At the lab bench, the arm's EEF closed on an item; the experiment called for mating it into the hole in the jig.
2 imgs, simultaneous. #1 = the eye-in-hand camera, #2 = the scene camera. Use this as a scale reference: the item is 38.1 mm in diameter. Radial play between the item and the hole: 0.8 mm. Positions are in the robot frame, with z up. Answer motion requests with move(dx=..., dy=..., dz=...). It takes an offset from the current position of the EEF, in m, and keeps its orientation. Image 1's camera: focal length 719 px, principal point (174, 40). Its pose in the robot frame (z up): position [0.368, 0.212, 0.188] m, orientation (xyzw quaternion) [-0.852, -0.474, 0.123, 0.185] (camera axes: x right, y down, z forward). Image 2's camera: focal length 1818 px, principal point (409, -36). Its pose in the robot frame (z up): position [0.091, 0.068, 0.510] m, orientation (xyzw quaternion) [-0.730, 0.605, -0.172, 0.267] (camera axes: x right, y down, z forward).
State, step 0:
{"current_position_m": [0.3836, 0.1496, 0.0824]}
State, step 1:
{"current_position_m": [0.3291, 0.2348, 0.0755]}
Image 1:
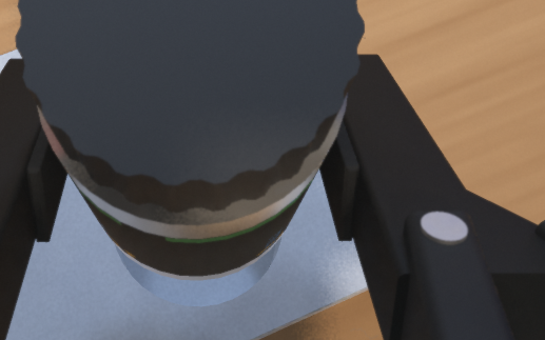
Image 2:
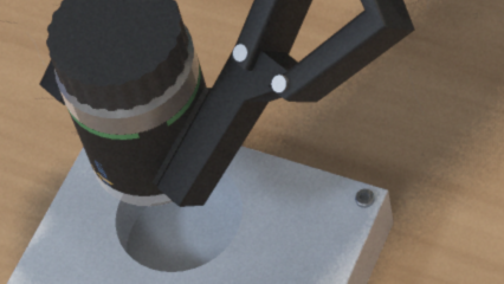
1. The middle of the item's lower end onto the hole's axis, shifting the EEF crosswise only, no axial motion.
move(dx=0.0000, dy=0.0002, dz=0.0000)
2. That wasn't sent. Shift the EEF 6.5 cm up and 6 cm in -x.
move(dx=-0.0600, dy=0.0000, dz=0.0650)
